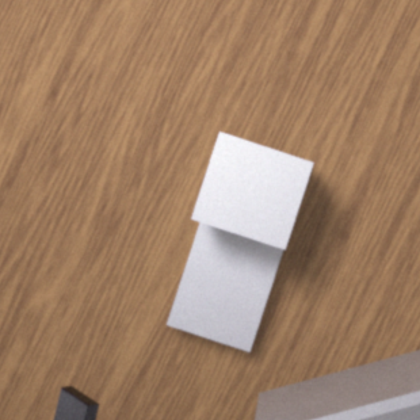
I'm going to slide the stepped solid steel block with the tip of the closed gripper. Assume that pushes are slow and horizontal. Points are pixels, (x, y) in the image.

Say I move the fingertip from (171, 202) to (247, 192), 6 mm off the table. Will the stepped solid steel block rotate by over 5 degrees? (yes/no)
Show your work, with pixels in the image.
In the image, it goes mostly right.
The center of mass is at (247, 215).
The push's line passes above the center of mass.
Pushing right, above the center of mass, turns it clockwise.
Answer: yes
